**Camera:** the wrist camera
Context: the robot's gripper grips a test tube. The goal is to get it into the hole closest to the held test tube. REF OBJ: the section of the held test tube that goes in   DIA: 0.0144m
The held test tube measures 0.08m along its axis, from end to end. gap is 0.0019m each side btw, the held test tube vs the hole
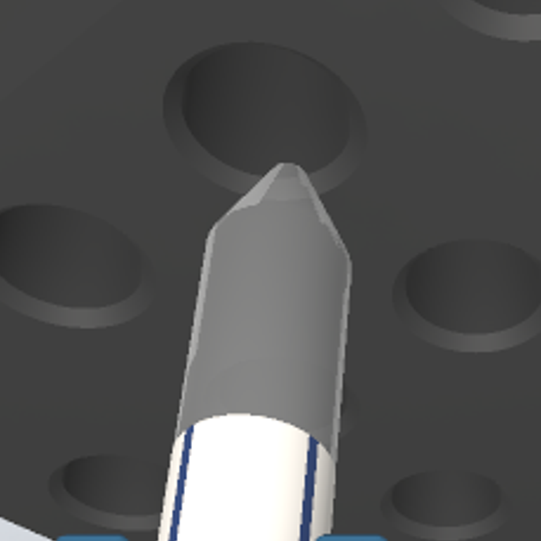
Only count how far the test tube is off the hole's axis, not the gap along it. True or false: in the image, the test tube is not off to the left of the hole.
True
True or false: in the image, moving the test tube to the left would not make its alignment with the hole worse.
True
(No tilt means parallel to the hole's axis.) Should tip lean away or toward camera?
toward
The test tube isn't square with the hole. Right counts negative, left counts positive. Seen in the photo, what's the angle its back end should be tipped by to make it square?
-3°
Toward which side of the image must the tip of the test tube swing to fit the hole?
Left
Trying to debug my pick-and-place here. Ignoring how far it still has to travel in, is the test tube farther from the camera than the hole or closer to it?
Closer
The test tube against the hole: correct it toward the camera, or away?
away
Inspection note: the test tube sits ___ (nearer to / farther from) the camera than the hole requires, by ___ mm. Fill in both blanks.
Nearer to, 1 mm
